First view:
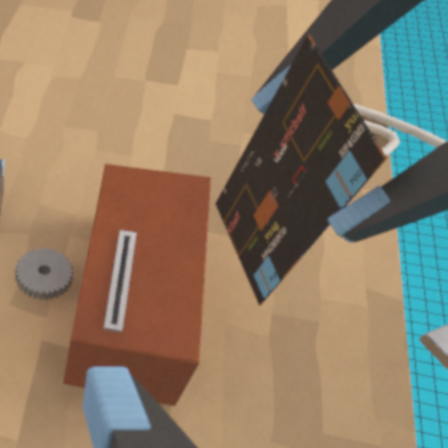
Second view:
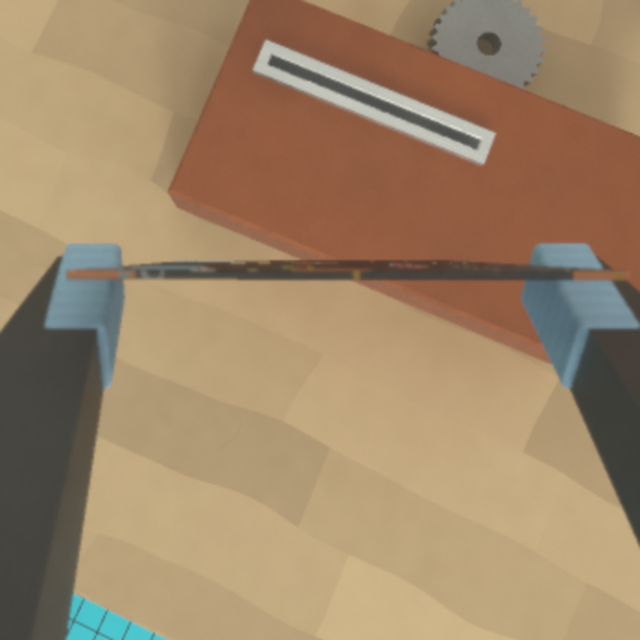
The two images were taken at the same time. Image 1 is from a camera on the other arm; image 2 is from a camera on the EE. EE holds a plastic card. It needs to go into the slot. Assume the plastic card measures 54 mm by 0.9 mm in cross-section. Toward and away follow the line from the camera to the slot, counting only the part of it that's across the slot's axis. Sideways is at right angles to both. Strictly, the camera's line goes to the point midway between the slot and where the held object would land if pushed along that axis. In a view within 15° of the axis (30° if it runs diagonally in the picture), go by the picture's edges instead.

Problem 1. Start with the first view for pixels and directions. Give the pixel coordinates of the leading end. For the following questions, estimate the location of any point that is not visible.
[236, 252]
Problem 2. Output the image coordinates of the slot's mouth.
[121, 277]
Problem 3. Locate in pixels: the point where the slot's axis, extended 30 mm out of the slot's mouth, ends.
[131, 238]
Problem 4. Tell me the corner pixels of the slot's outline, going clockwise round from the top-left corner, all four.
[124, 235], [130, 235], [116, 324], [110, 323]
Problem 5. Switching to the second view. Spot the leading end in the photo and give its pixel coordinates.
[315, 262]
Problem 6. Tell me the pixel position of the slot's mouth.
[373, 101]
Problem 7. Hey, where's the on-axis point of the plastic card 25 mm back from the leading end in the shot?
[319, 264]
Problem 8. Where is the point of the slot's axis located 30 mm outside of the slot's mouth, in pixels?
[400, 70]
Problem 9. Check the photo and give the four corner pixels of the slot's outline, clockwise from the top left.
[271, 53], [481, 139], [477, 149], [267, 63]
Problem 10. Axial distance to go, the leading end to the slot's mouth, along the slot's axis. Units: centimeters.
3.3 cm
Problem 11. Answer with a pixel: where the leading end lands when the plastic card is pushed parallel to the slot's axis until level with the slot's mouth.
[299, 264]
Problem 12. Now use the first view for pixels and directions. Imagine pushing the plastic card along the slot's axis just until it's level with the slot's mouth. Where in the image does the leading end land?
[214, 295]
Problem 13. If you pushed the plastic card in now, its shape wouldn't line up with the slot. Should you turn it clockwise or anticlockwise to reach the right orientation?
Turn it clockwise.
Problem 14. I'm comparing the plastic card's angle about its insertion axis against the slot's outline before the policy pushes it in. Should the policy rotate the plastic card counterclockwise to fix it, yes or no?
No.
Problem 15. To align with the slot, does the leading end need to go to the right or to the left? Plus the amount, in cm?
4.4 cm left
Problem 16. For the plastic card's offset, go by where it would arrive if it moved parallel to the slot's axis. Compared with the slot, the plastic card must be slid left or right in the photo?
Left
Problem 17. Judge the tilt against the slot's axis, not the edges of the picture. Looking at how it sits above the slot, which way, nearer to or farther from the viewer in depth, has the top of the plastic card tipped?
Toward the viewer
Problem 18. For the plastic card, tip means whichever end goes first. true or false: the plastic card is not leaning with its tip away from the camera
false
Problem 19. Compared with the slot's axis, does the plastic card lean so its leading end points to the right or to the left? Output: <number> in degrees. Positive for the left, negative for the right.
4
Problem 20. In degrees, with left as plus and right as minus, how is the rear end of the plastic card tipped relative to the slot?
-4°
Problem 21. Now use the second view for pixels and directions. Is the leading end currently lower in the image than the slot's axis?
yes
